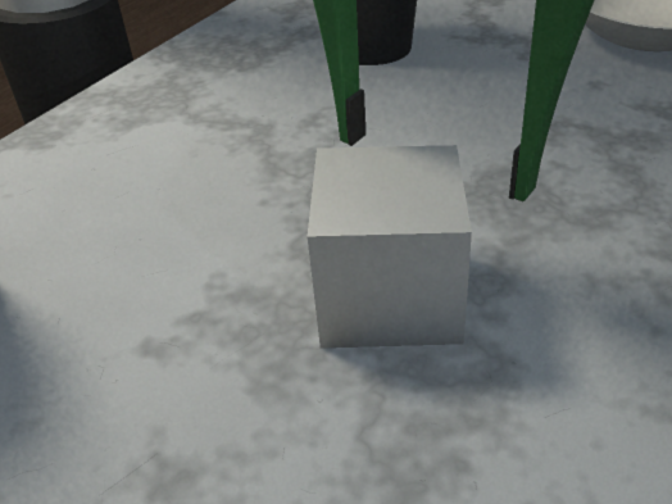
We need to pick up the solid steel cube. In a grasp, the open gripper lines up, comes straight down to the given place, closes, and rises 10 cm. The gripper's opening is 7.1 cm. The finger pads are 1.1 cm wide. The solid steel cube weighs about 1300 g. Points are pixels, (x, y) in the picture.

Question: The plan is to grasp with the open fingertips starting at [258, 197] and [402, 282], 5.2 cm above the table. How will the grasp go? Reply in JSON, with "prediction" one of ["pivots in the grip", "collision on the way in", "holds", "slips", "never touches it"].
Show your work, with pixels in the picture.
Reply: Way in: clear.
The fingers overlap it by 0.4 cm from their tips.
They meet a corner or a slope.
That's too steep for friction to hold.
Answer: {"prediction": "slips"}
